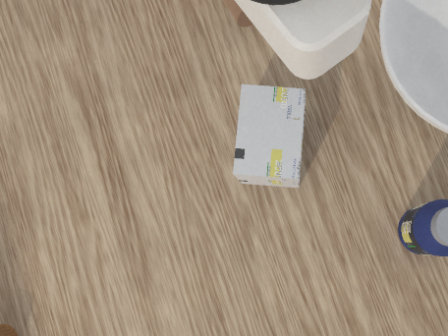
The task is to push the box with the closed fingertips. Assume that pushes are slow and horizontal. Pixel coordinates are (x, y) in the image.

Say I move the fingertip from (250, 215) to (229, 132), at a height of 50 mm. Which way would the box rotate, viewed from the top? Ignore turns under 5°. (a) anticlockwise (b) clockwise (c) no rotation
b
